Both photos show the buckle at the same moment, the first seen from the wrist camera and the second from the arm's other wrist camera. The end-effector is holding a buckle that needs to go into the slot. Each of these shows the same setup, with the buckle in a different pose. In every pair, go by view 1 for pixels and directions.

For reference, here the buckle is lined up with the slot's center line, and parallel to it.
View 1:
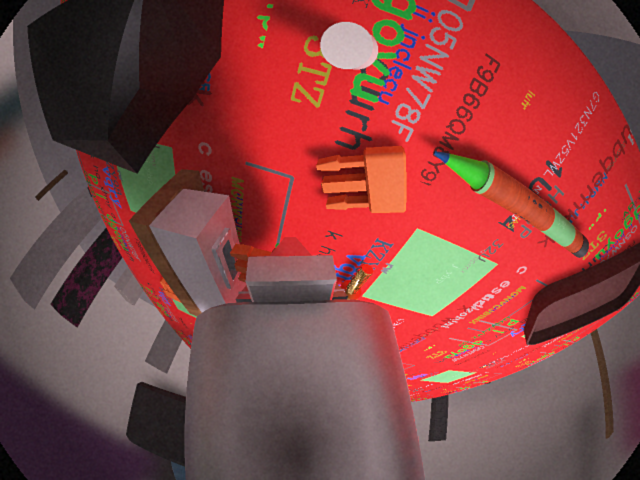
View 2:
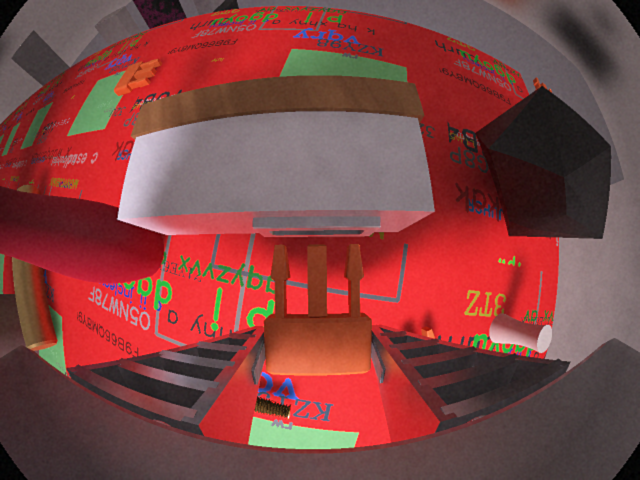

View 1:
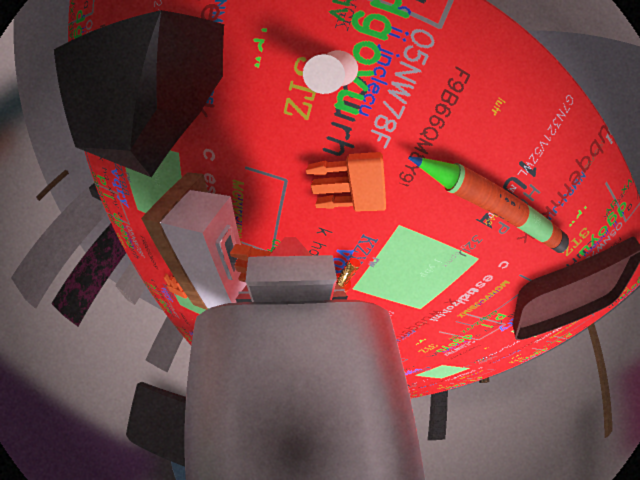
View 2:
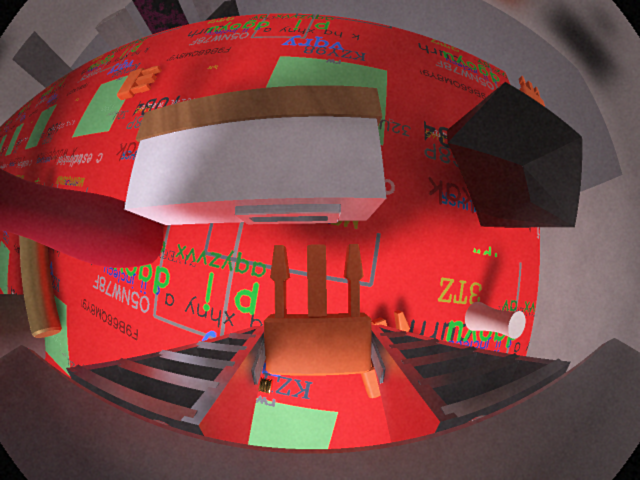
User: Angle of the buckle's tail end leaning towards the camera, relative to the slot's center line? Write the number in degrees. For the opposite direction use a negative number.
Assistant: 0
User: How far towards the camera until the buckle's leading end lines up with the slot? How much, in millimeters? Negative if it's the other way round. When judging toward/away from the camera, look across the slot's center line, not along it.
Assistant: -13.9
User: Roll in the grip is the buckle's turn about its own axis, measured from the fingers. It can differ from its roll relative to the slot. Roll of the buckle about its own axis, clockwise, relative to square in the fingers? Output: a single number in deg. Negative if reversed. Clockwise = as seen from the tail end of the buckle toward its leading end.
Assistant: 0
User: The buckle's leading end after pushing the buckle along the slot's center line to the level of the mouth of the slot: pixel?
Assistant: (219, 258)
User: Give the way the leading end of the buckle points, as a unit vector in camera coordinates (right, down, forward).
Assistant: [-0.98, -0.20, 0.08]

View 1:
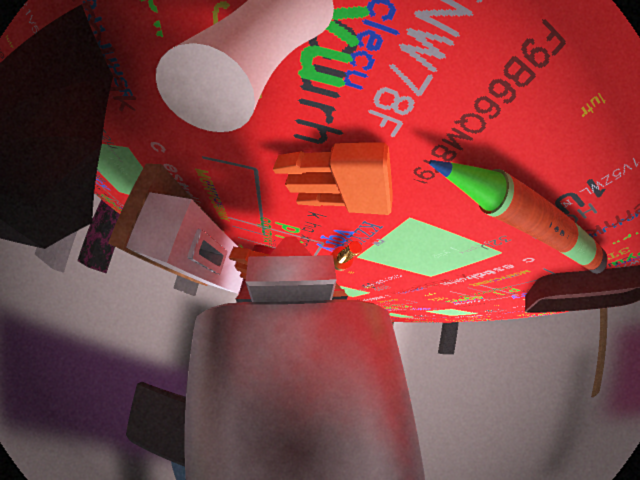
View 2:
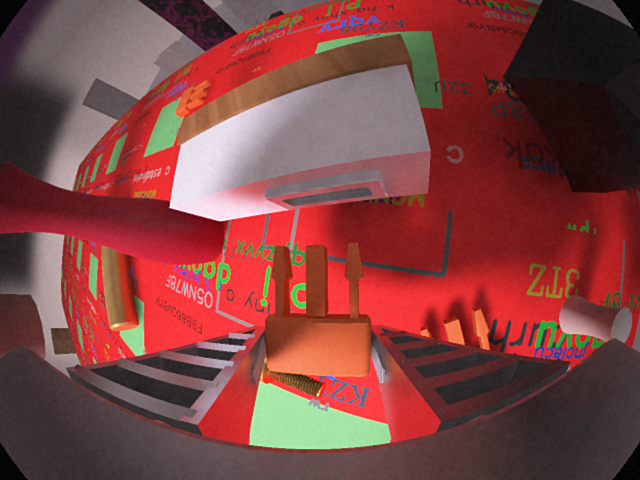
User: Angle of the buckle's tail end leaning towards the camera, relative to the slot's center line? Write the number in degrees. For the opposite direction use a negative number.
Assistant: 0
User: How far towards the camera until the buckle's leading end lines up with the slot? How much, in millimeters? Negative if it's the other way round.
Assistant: +2.8
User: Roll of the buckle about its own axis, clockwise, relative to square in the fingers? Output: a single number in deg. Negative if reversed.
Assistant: -11
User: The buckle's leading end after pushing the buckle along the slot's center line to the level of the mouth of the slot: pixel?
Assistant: (214, 256)
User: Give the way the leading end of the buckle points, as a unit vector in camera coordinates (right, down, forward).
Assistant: [-0.98, -0.20, 0.08]

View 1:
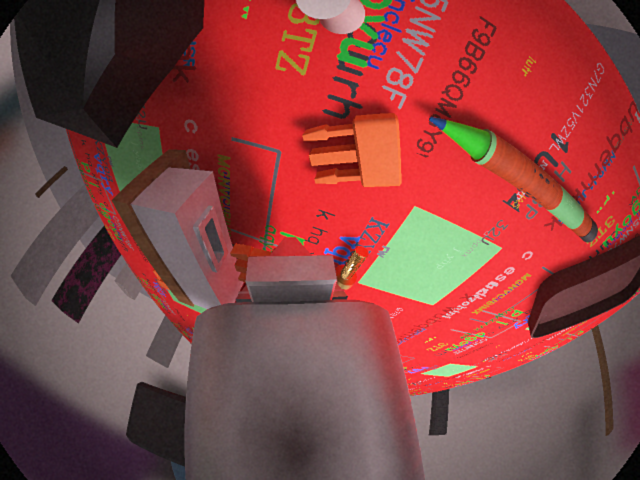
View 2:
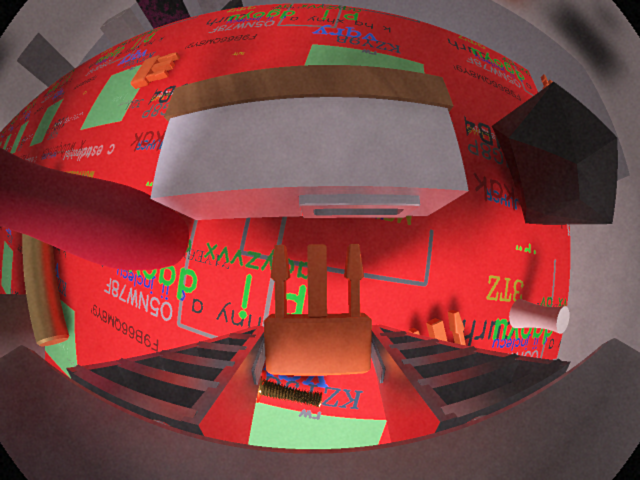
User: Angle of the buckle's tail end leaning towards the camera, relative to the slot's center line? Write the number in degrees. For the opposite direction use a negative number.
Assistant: 0
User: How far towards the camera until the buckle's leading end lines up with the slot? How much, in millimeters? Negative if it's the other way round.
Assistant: +9.9
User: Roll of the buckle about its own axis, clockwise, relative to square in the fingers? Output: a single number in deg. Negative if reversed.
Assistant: 0
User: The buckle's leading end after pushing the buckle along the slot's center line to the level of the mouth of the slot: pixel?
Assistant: (220, 258)
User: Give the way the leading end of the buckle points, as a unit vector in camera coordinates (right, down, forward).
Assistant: [-0.98, -0.20, 0.08]

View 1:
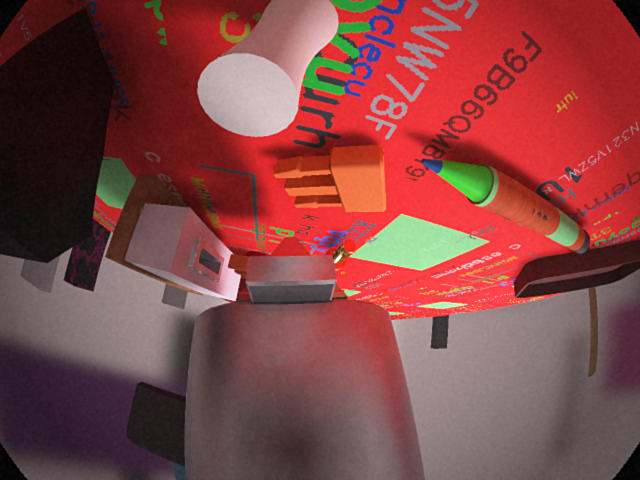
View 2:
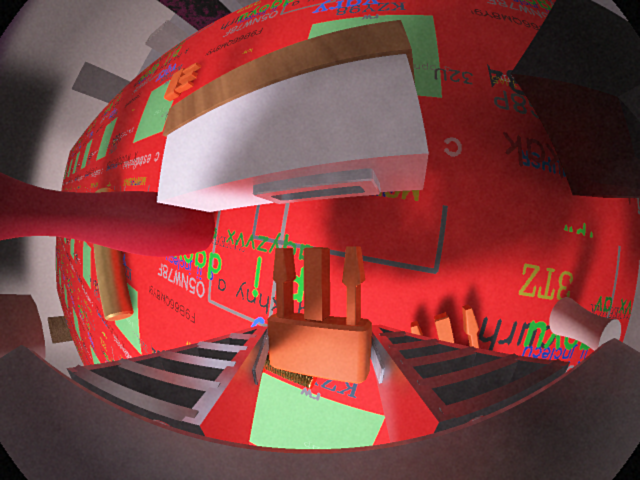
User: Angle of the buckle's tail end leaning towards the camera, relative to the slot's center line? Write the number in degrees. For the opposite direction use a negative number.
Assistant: 0
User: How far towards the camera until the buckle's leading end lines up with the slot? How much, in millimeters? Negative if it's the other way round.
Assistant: 0.0
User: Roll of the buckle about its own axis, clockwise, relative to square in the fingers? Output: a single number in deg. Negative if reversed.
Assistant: -23
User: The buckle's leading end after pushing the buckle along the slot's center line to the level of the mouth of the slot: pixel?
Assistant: (210, 262)
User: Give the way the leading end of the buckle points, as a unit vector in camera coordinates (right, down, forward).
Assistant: [-0.99, -0.14, 0.02]

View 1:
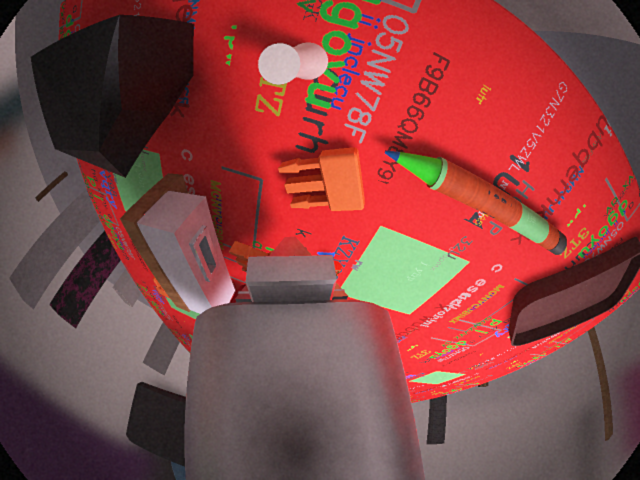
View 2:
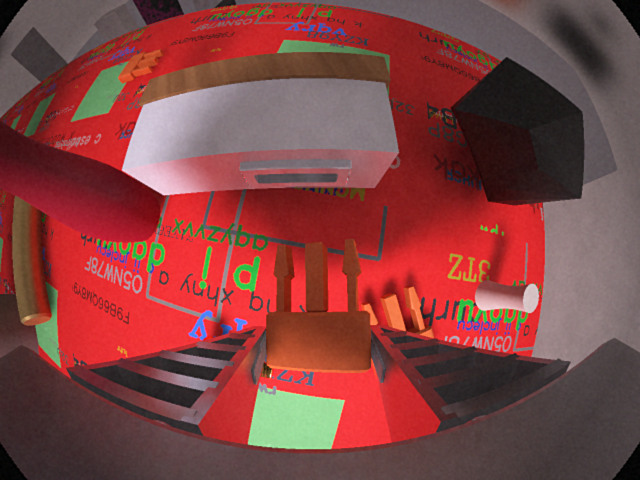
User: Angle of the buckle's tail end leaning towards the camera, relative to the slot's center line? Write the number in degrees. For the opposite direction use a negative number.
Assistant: +5
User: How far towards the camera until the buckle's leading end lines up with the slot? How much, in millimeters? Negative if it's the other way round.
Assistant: -5.2
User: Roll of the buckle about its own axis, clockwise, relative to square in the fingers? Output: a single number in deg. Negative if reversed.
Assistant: -14
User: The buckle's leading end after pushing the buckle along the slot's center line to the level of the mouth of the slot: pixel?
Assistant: (205, 248)
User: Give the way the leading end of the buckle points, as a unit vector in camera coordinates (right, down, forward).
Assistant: [-0.94, -0.30, 0.19]
